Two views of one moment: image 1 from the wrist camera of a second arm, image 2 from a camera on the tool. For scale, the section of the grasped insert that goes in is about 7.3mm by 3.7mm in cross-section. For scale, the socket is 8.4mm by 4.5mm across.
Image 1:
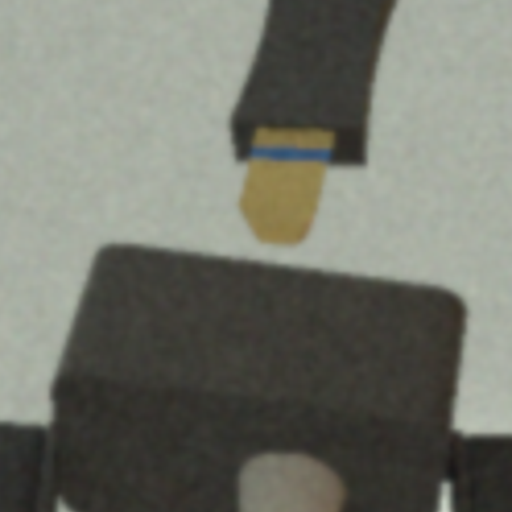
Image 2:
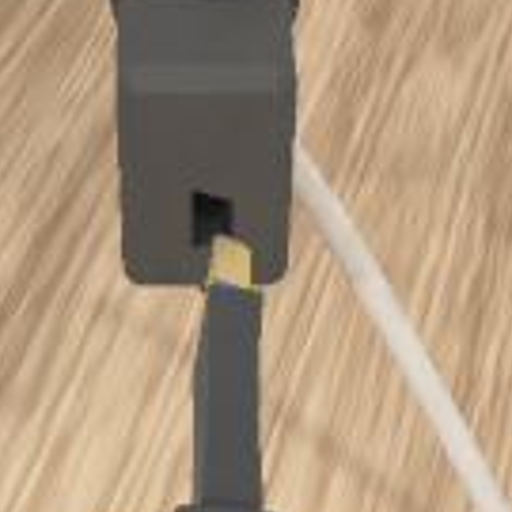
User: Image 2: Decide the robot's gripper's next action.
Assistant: Tilt the grasped insert's rear end 2° to the right, pivoting on its tip. Roll it 7° anticlockwise, as seen from its rear end. Move the grasped insert 1.6 mm to the left and 5.9 mm away from the viewer. Then guide it straight in.
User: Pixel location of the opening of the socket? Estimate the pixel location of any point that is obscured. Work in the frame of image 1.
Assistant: x=322, y=337
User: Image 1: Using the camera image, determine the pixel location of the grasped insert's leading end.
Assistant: x=276, y=234
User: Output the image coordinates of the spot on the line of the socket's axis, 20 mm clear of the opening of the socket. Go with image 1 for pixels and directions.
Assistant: x=355, y=176
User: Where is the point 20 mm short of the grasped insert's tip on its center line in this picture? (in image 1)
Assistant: x=311, y=84
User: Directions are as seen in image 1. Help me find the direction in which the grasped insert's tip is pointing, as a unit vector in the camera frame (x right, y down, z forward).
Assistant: [-0.16, 0.75, -0.64]
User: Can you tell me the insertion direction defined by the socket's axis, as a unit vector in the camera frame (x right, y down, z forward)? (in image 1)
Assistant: [-0.16, 0.73, -0.67]
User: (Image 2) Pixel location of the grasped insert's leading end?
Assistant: x=228, y=254
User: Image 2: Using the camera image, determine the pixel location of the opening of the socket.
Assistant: x=212, y=219
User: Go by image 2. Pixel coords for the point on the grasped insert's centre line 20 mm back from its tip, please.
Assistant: x=225, y=397
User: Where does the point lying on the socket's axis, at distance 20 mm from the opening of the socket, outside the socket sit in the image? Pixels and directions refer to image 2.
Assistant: x=216, y=348
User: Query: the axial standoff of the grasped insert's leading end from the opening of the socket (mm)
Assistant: 12.5
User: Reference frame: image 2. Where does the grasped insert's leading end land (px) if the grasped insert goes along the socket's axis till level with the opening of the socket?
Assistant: x=225, y=176
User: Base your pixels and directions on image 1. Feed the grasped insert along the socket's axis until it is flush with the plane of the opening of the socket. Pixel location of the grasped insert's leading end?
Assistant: x=252, y=337
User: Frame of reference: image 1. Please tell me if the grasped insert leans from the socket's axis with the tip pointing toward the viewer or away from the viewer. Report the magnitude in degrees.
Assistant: 2° away
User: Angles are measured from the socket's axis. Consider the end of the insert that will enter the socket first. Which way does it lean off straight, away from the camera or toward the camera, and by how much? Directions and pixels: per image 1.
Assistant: Away from the camera, 2°
